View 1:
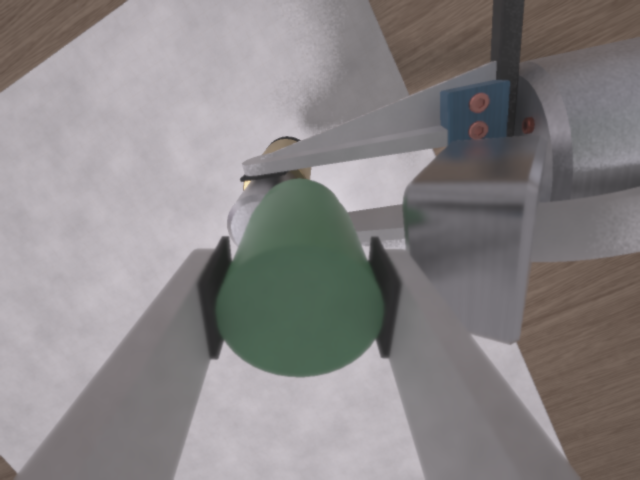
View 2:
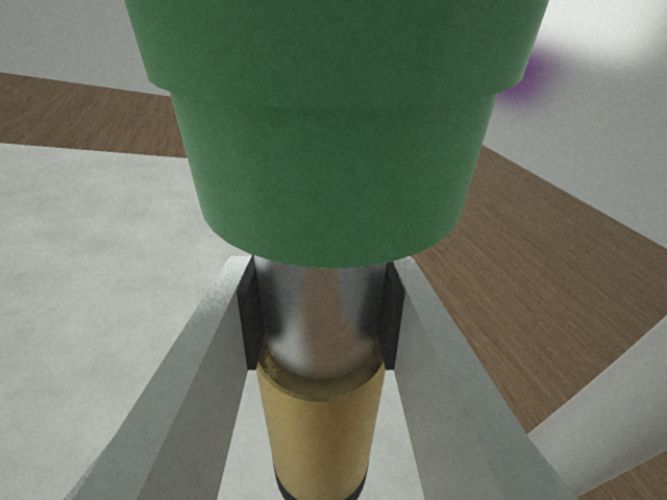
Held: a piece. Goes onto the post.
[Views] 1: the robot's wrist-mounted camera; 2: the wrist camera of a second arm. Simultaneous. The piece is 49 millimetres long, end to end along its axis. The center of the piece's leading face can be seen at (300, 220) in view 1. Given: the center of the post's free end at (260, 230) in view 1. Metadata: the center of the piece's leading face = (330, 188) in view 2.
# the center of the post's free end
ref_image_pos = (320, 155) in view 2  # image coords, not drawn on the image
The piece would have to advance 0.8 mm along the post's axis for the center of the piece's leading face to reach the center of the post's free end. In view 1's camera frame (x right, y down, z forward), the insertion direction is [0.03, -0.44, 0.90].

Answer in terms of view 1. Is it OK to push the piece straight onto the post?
Not yet. Tilt the piece's tail end 3 degrees left, pivoting on its leading end. Move the piece 12.3 mm left and 7.7 mm away from the camera. Then guide it straight on.
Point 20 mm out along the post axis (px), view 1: (249, 259)
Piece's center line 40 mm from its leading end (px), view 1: (300, 290)
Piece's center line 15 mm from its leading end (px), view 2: (332, 39)
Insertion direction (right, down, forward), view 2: [0.00, 0.83, 0.56]
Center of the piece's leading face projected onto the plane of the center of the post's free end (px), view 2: (329, 194)
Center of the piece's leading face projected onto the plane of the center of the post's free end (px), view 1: (300, 219)
